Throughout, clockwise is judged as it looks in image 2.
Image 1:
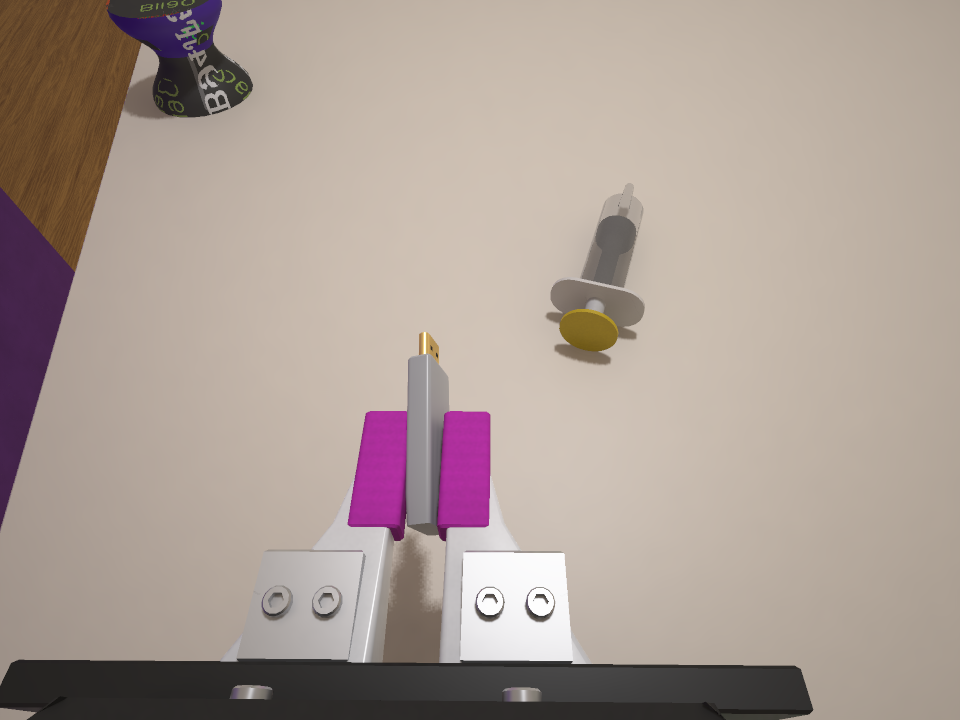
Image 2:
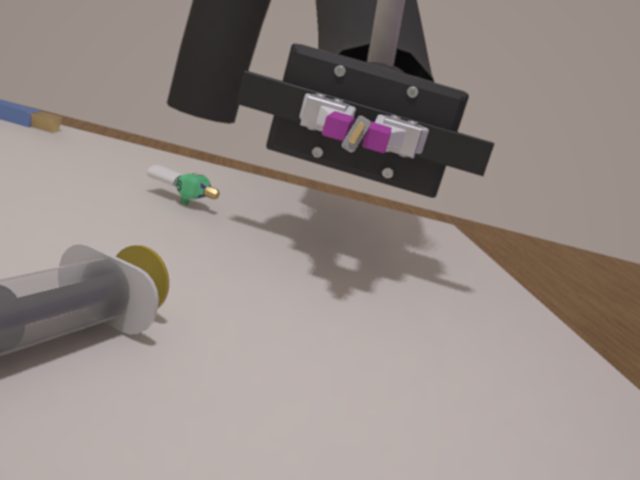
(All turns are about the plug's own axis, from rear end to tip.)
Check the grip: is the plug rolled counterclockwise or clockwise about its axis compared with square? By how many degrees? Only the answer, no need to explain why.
clockwise, 15 degrees
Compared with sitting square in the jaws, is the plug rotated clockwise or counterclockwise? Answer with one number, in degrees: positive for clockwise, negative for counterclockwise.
15
